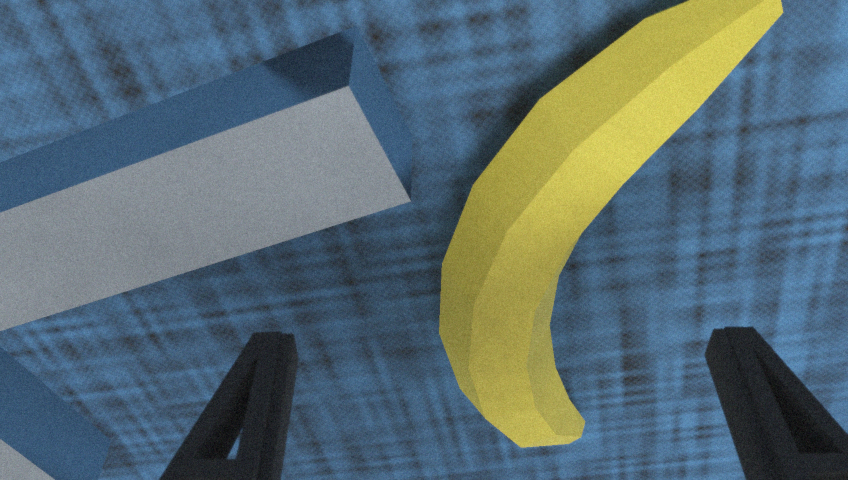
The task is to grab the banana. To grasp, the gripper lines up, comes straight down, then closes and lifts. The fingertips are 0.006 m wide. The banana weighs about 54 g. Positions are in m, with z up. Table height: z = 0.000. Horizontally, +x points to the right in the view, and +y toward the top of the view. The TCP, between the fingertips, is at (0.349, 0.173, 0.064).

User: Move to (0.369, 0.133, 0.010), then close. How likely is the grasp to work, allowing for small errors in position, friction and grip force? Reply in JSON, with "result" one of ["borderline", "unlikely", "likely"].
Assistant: {"result": "borderline"}

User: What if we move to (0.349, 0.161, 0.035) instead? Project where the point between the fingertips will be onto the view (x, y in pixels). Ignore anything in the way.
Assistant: (486, 263)

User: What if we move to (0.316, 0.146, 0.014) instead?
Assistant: (327, 246)

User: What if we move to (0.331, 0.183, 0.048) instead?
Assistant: (380, 216)

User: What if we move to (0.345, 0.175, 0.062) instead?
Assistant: (476, 320)

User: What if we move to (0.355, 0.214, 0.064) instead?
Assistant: (576, 108)

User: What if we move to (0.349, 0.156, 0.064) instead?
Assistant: (494, 409)

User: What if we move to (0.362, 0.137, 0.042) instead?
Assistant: (546, 373)
